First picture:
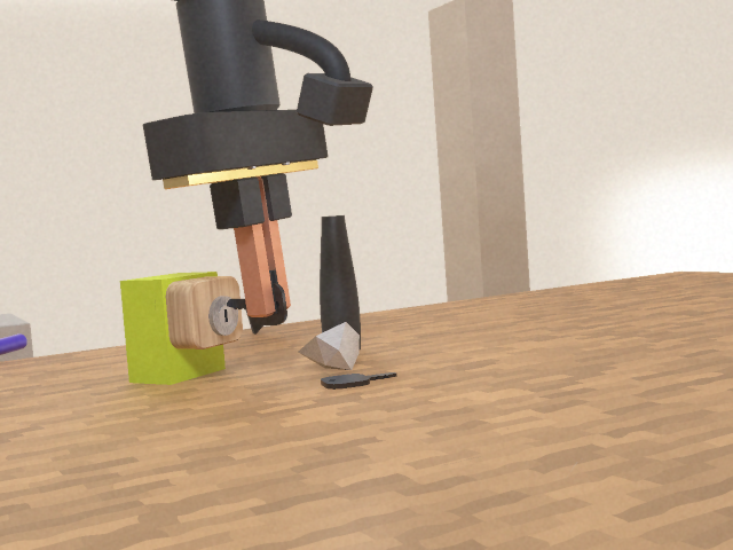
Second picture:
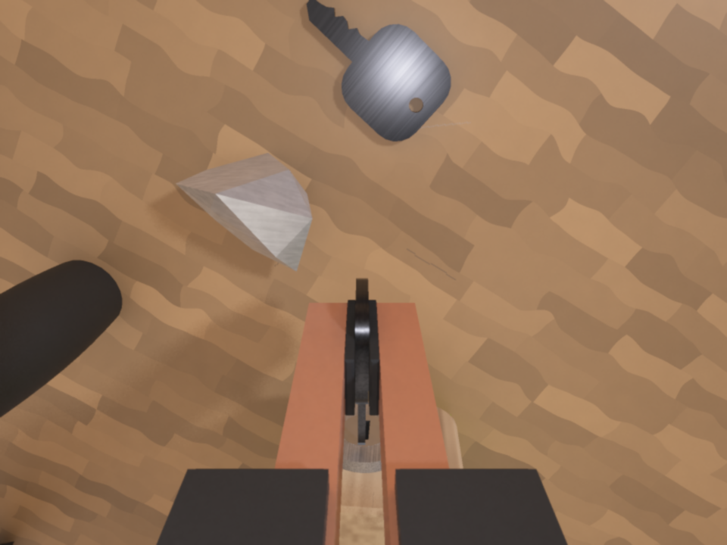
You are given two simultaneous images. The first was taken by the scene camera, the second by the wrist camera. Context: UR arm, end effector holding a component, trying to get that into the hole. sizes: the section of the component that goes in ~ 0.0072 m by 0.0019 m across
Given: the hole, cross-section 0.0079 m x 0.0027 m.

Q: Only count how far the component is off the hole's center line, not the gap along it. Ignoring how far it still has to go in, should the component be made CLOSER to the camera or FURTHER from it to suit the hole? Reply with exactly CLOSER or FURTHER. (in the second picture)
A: FURTHER
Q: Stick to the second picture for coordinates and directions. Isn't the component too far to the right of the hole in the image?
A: No
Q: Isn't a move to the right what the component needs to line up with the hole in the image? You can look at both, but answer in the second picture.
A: Yes
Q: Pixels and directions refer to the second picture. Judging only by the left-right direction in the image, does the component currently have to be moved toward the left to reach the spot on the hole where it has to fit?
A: No
